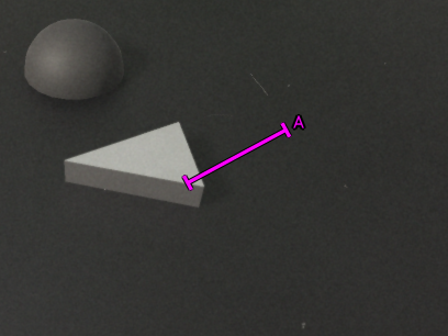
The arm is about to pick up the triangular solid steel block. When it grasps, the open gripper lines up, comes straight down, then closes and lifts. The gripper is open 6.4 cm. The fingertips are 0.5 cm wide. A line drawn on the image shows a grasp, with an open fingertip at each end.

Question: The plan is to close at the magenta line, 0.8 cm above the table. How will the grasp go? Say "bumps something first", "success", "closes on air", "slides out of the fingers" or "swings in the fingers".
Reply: bumps something first
